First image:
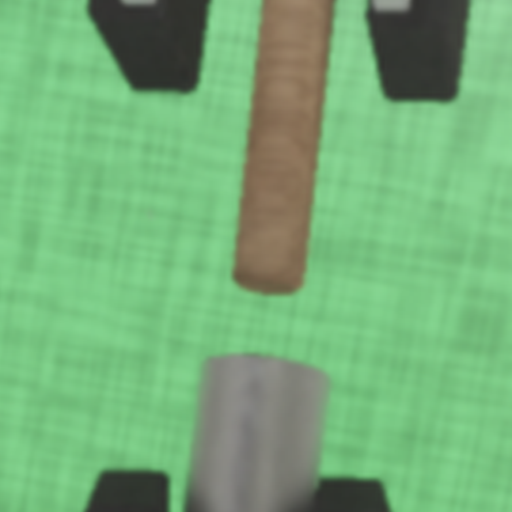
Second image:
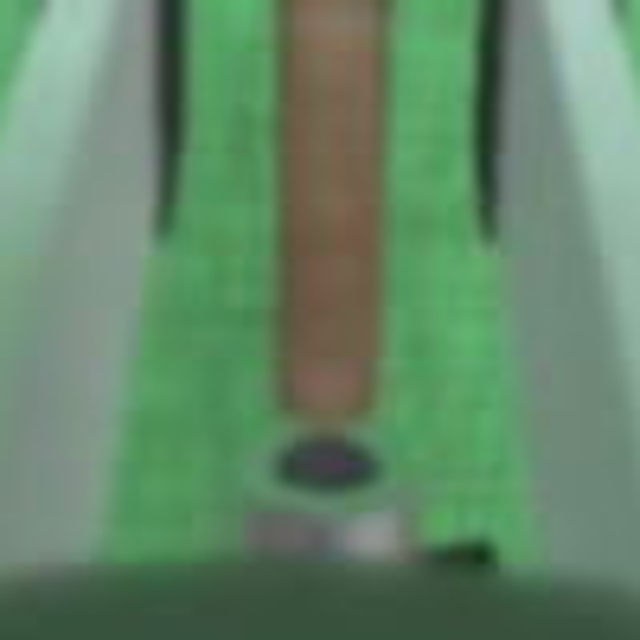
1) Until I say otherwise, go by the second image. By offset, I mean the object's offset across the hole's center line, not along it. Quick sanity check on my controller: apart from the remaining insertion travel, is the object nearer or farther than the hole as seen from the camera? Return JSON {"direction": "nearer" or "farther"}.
{"direction": "nearer"}
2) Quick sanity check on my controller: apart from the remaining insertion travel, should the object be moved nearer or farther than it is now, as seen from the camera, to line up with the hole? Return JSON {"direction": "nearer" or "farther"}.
{"direction": "farther"}
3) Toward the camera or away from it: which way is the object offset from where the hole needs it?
Toward
